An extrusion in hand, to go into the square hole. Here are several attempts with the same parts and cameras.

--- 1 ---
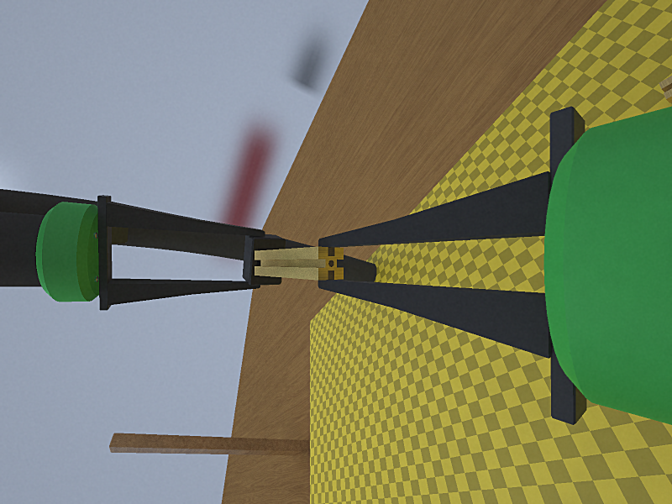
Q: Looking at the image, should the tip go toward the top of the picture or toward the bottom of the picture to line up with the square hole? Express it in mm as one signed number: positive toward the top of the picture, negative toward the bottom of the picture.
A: -6.0
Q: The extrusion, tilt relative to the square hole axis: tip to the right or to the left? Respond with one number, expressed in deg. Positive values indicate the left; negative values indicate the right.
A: 9.5
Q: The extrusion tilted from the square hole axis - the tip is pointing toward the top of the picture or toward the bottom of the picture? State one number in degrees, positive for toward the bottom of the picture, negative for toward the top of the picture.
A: 12.2

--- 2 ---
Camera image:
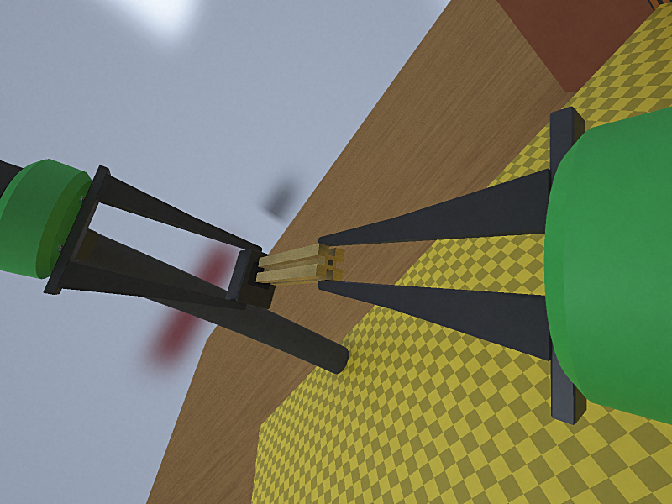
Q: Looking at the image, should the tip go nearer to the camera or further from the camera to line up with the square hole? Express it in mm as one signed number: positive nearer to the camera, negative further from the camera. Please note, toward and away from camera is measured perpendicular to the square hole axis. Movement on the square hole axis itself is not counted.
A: 1.0
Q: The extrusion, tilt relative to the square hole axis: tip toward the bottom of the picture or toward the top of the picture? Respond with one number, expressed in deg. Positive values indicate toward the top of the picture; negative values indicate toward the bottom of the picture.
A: -3.3
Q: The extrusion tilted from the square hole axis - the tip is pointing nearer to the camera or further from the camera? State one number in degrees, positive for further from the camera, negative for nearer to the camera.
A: 1.3
